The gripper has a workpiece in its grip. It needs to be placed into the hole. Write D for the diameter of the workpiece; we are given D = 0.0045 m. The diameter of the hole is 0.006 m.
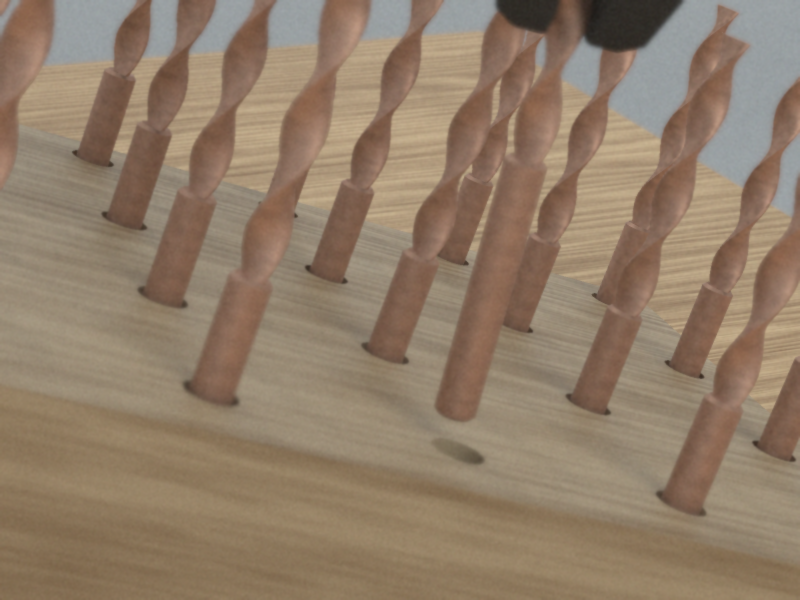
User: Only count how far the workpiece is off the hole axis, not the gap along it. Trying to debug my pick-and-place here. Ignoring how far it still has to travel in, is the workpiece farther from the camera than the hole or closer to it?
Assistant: Farther

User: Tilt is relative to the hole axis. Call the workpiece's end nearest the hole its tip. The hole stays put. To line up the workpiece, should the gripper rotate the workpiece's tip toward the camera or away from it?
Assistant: Rotate the tip 3° toward the camera.

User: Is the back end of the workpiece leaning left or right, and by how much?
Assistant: Left, 5°

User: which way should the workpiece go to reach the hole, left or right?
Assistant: right

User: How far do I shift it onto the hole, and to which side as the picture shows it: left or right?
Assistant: 1.8 mm to the right

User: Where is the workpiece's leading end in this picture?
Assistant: (453, 414)

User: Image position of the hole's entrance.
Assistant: (458, 451)

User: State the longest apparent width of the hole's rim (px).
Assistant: 57 px

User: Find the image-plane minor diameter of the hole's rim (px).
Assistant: 17 px

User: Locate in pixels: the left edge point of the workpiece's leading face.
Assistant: (437, 409)

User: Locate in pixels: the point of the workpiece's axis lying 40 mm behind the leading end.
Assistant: (558, 49)

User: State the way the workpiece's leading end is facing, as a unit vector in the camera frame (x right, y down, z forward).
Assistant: [-0.25, 0.93, 0.28]

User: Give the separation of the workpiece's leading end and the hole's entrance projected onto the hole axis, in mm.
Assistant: 2.8 mm

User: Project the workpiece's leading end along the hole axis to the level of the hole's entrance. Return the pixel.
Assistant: (444, 438)
